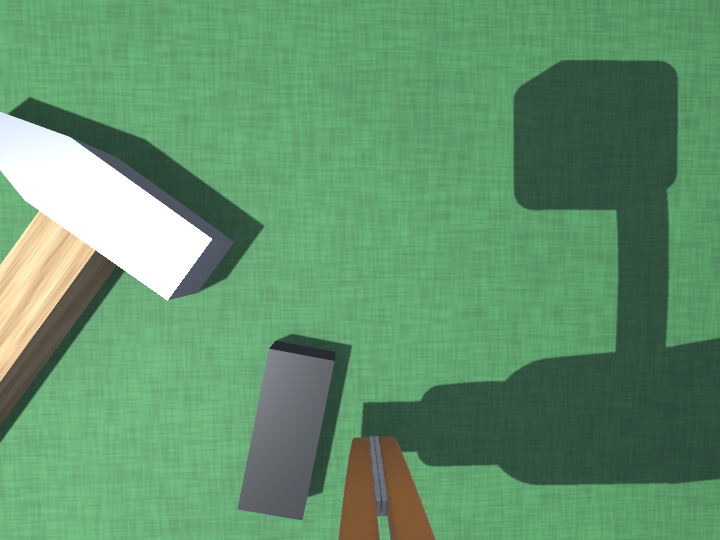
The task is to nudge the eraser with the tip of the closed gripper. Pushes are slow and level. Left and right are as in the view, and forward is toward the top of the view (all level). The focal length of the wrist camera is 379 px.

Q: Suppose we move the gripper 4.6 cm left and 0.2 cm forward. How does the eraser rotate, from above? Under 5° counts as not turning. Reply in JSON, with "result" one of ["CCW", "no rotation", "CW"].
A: {"result": "CW"}

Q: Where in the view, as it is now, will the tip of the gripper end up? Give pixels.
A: (245, 439)
